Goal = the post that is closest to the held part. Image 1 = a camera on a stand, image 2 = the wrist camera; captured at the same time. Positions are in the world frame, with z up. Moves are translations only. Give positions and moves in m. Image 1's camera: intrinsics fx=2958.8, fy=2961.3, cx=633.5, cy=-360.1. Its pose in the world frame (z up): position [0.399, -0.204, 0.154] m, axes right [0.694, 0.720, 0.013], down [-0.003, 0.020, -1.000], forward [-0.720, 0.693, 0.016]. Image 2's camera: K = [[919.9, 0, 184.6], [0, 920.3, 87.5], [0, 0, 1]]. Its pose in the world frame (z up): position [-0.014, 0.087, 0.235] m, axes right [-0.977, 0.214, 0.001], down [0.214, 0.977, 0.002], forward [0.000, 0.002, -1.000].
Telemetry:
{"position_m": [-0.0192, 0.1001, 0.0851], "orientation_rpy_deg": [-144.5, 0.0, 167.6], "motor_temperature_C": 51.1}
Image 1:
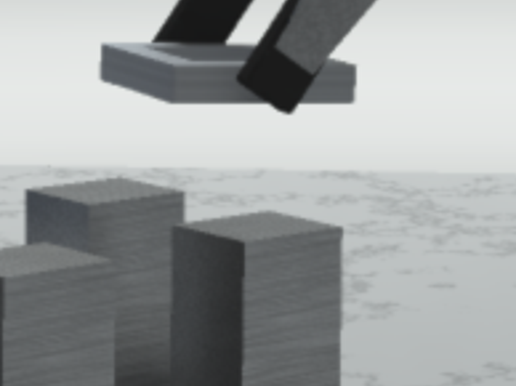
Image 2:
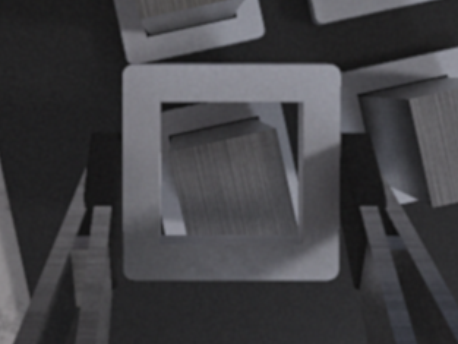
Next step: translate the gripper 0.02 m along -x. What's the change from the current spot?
[-0.0200, 0.0000, 0.0000]
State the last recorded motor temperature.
51.1 C
